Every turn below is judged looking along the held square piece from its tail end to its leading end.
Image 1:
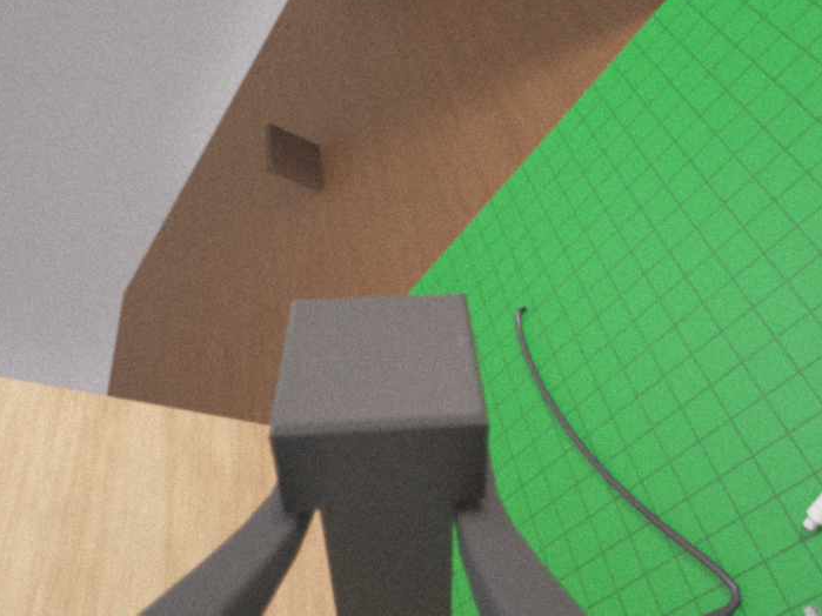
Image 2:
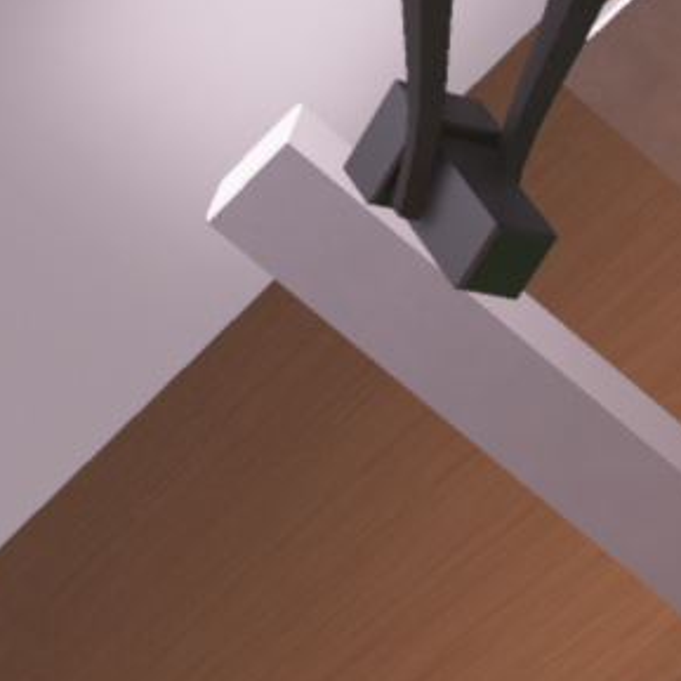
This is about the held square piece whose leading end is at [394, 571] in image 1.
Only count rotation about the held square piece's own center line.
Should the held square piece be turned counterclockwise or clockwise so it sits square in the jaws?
clockwise
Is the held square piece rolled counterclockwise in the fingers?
yes
